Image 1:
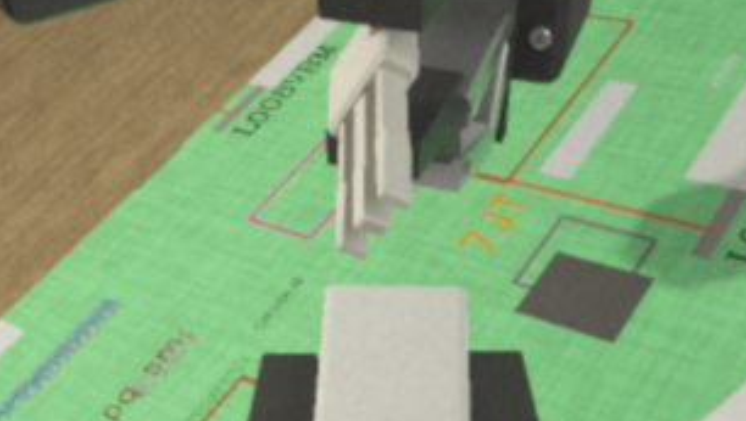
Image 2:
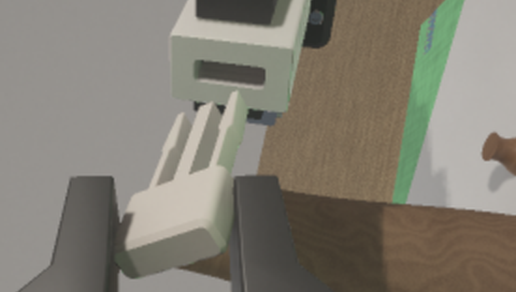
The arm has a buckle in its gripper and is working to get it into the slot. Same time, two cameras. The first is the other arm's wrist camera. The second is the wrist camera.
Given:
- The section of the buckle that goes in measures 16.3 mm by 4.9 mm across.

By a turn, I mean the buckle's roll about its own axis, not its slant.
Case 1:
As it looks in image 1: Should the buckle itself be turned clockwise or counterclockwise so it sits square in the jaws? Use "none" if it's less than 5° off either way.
Counterclockwise
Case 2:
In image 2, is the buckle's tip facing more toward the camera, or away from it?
Away
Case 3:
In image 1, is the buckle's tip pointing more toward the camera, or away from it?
Toward
